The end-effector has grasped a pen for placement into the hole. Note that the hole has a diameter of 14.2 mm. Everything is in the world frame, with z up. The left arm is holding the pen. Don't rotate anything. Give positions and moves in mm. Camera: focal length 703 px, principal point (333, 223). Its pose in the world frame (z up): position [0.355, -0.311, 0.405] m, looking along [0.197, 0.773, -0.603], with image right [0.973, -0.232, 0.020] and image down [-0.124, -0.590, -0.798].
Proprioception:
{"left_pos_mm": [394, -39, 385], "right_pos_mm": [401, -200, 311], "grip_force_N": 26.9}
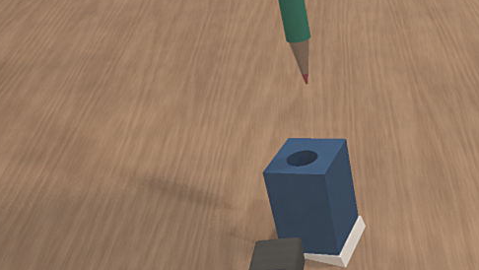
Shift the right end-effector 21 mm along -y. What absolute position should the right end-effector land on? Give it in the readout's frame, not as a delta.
[401, -221, 311]
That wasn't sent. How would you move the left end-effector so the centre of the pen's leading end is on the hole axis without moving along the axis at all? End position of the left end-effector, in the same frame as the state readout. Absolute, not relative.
[386, -39, 384]
